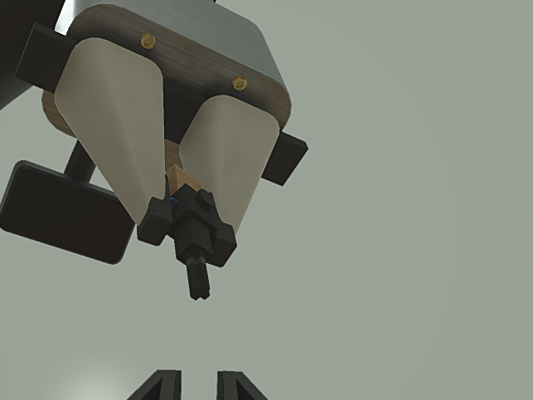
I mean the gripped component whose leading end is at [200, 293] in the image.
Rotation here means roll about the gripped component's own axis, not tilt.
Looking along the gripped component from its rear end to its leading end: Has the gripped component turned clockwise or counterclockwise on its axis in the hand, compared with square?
counterclockwise
